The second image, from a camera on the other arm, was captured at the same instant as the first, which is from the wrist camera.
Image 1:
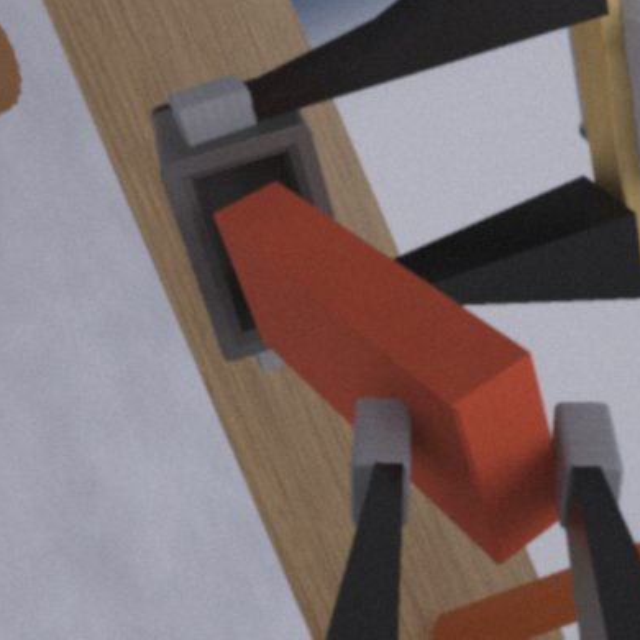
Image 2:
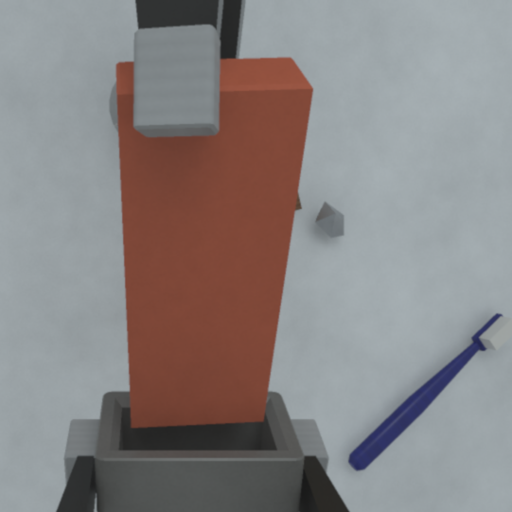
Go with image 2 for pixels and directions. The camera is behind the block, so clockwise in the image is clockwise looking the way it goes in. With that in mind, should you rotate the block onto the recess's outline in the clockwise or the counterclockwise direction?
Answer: Rotate it in the clockwise direction.

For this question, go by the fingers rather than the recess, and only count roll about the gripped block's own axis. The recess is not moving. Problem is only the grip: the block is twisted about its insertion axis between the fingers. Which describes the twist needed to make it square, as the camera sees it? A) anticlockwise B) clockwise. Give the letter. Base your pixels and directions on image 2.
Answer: B

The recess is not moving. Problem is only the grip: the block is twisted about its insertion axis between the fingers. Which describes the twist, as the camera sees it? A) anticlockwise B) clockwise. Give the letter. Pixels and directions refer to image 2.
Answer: A

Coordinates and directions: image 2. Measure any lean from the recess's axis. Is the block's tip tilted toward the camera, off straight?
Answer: No.

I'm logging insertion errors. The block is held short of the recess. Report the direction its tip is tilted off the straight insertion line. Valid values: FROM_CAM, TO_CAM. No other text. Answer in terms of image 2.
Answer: FROM_CAM
